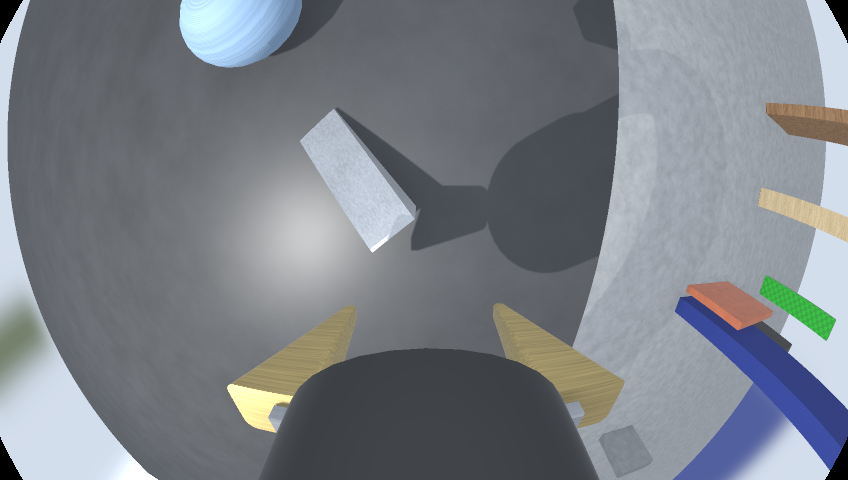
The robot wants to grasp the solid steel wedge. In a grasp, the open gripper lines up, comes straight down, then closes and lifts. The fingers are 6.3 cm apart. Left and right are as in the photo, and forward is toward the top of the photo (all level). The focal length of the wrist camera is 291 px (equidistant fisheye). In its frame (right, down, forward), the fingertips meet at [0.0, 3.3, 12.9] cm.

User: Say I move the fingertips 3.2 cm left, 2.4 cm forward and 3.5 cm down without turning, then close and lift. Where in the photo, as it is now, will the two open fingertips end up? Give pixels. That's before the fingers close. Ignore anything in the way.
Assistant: [310, 239] and [422, 237]

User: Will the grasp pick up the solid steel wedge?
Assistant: No

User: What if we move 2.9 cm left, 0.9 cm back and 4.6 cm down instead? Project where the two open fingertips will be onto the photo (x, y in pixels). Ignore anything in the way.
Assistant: [328, 283] and [428, 283]

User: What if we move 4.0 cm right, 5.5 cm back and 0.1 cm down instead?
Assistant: [440, 392] and [546, 382]

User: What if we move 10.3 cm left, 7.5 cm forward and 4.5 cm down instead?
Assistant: [214, 158] and [297, 146]

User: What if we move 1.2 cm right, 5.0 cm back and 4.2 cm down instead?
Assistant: [394, 341] and [488, 339]
